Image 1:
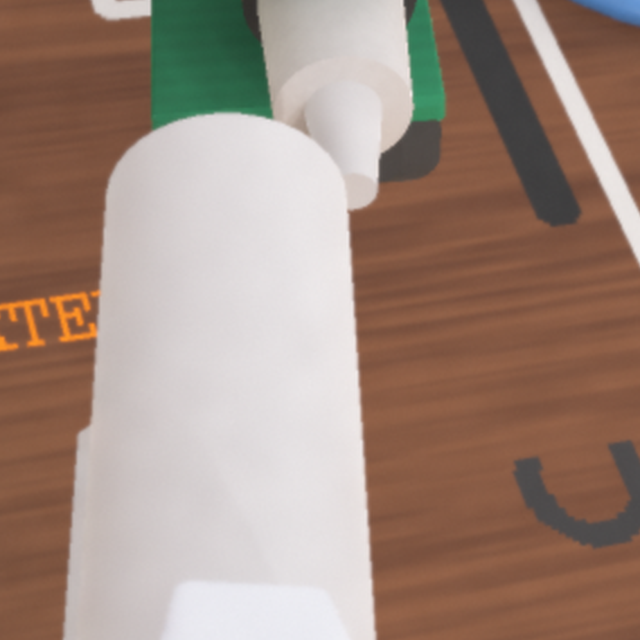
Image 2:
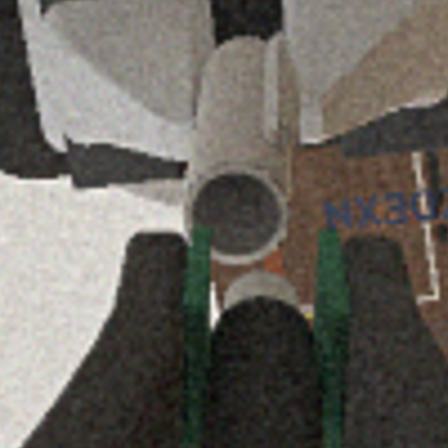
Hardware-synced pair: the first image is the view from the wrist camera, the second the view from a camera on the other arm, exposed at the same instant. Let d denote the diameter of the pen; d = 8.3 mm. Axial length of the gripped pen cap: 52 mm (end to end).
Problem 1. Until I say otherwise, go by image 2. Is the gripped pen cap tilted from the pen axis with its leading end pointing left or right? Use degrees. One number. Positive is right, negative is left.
-1

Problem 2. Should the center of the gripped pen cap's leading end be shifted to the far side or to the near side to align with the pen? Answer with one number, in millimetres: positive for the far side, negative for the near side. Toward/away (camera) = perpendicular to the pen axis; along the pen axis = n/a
6.5

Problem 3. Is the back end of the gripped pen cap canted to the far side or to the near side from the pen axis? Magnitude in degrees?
Near side, 2 deg
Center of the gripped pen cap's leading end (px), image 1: (226, 199)
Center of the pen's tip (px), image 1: (352, 191)
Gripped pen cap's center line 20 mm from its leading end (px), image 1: (226, 530)
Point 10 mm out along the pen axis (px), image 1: (369, 332)
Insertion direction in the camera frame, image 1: [-0.03, -0.69, 0.72]
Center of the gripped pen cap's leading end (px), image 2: (235, 214)
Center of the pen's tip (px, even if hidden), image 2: (260, 282)
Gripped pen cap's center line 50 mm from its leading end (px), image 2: (245, 84)
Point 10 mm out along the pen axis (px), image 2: (259, 250)
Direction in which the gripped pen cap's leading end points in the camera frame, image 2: [-0.03, 0.41, -0.91]
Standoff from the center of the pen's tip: 3.0 mm
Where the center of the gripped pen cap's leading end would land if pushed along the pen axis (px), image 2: (235, 224)
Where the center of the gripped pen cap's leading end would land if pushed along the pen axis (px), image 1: (224, 159)
